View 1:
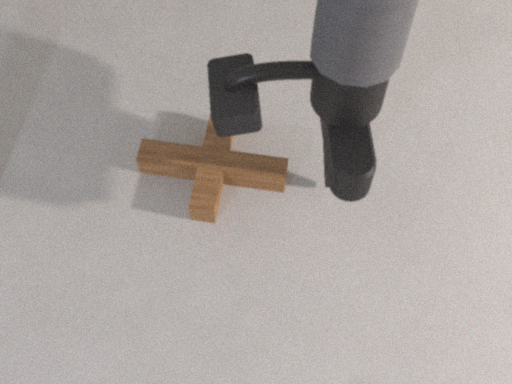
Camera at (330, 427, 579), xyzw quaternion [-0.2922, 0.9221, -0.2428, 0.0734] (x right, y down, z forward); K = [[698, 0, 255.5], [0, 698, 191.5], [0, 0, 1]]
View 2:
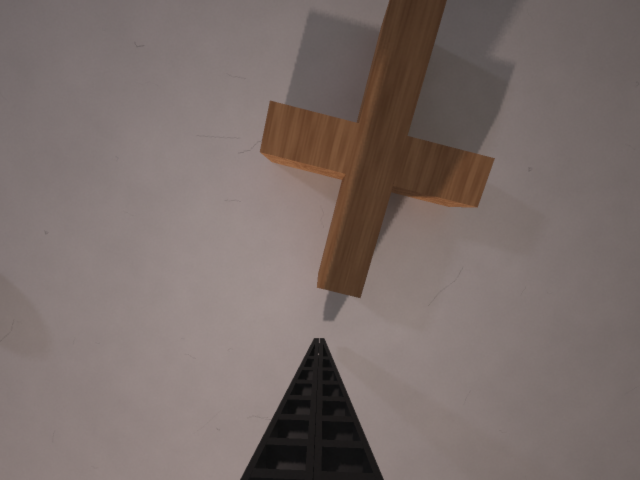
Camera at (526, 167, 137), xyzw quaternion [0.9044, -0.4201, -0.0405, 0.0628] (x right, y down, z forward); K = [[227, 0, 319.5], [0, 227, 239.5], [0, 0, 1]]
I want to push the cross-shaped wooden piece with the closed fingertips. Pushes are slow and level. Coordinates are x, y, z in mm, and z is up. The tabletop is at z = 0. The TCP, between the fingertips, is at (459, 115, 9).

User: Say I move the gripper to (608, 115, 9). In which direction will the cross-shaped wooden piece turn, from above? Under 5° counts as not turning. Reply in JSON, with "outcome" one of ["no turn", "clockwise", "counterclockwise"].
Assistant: {"outcome": "counterclockwise"}
